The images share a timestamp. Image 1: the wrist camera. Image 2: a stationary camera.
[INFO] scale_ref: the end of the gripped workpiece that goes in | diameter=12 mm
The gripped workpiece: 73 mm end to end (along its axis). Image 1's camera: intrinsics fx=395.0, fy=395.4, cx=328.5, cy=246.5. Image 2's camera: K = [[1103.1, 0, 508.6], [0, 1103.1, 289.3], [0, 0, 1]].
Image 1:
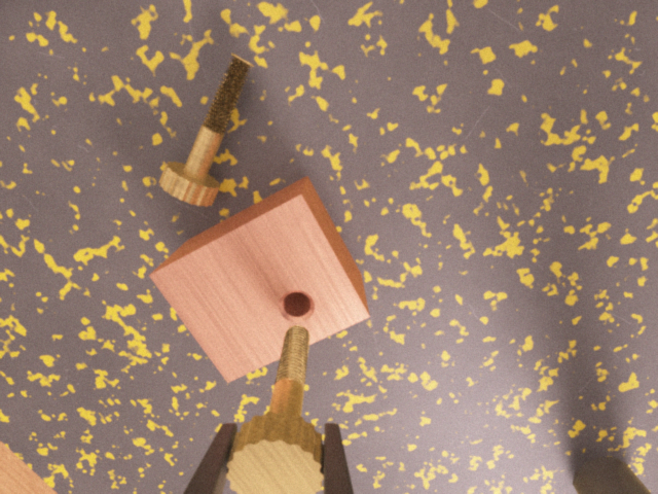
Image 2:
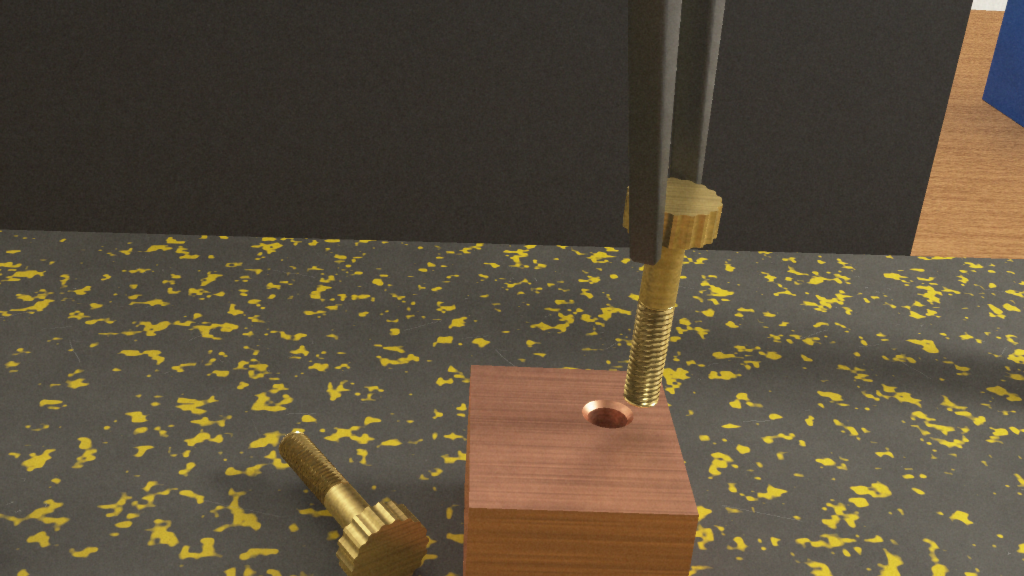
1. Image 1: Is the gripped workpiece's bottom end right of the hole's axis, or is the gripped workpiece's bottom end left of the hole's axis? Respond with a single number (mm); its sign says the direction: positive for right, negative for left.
2.6
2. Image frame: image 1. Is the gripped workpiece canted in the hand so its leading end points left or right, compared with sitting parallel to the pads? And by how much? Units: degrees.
right, 1°
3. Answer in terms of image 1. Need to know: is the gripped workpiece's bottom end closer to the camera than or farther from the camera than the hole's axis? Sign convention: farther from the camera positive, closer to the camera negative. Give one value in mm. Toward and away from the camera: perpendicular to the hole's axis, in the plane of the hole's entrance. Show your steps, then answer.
Image 1: leading end at (297, 335), hole at (296, 306)
Image 2: leading end at (640, 398), hole at (607, 413)
Let g be the gap along the axis, d the offset away from image 1's camera, and s the offset to the right in image 1
s ≈ 2.6 mm
In image 1 it looks 13.0 mm out along the axis: 0.47 g + 0.88 d - 0.01 s = 13.0
In image 2 it looks 6.4 mm out along the axis: 0.84 g - 0.25 d + 0.48 s = 6.4
Solving: g = 9.1 mm, d = 9.9 mm
Answer: 9.9
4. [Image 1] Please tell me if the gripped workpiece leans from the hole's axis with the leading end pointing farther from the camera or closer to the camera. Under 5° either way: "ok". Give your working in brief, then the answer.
If it were straight, the gripped workpiece would be seen about 32° from end-on
It's seen about 34° from end-on
Its rear end leans 34 - 32 = 2° farther from the camera, so its leading end points closer to the camera
Answer: ok
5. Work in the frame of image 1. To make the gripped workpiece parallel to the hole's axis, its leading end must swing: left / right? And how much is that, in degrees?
left, 1°
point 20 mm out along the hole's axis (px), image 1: (292, 328)
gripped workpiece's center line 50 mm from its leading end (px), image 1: (284, 416)
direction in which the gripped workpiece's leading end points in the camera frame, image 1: [0.02, -0.36, 0.93]
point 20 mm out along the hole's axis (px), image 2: (613, 362)
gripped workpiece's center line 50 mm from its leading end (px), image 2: (663, 264)
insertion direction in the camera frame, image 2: [-0.06, 0.89, 0.45]
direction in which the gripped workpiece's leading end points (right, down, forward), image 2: [-0.08, 0.88, 0.48]
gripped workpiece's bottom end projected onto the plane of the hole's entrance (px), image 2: (637, 421)
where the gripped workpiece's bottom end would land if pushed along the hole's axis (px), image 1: (299, 325)
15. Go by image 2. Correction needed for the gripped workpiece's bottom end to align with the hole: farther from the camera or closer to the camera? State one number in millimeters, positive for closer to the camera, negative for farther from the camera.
-2.1
